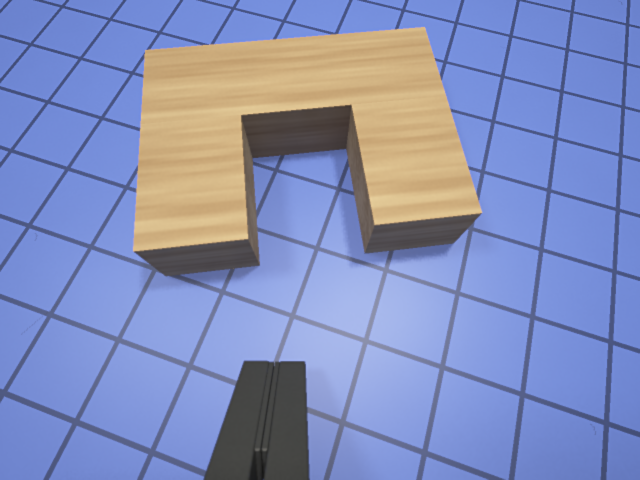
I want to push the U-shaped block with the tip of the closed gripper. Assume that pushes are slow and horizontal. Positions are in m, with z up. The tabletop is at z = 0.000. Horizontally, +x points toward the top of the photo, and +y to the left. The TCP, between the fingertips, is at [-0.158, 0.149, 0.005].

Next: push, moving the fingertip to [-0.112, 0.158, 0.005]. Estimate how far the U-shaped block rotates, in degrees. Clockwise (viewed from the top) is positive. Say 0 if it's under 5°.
15

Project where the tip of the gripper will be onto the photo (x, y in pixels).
[250, 205]
